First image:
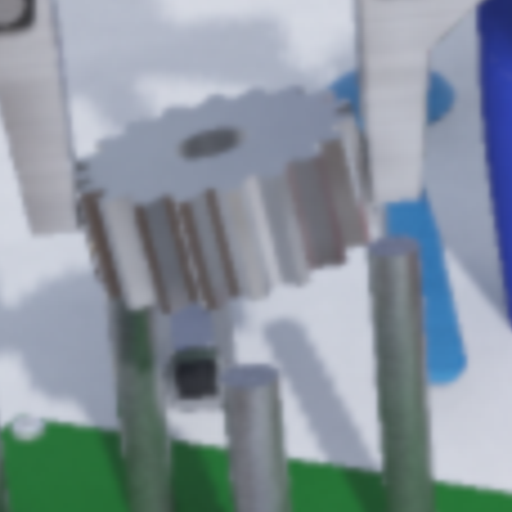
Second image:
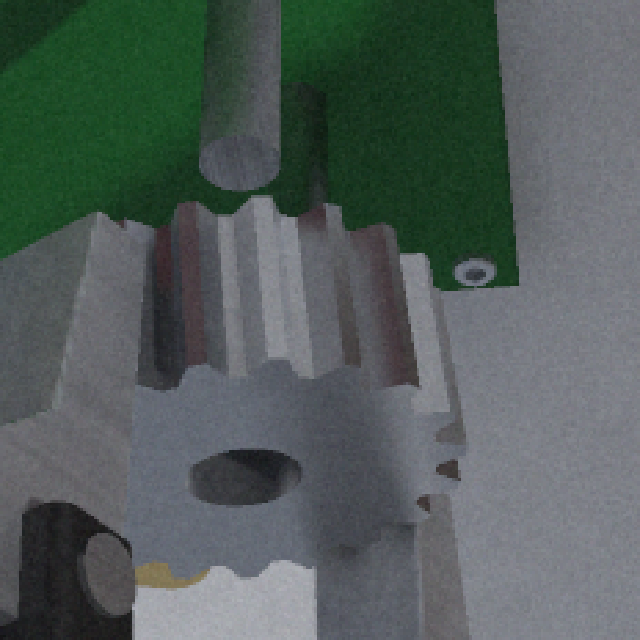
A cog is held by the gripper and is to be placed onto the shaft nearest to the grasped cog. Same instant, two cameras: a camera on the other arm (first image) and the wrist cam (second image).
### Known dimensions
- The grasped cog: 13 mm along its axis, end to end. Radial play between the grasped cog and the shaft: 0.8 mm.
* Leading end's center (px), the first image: (237, 247)
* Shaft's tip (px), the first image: (249, 375)
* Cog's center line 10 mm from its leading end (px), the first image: (217, 167)
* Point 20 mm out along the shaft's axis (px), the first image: (234, 214)
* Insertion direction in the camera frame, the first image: [0.11, 0.91, 0.40]
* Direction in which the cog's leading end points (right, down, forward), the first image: [0.25, 0.89, 0.39]
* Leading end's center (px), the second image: (231, 320)
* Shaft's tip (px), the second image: (239, 163)
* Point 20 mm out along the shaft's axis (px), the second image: (234, 363)
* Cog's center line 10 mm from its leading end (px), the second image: (240, 440)
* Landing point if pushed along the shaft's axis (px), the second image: (235, 165)
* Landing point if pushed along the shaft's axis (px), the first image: (249, 374)

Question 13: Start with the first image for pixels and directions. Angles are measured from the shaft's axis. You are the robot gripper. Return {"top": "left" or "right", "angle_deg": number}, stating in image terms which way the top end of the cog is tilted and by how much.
{"top": "left", "angle_deg": 8}

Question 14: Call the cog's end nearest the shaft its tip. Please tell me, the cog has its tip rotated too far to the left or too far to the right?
Too far to the right.

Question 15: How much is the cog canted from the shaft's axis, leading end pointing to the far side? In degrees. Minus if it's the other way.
0

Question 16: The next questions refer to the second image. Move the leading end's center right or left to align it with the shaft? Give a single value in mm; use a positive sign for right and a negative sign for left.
0
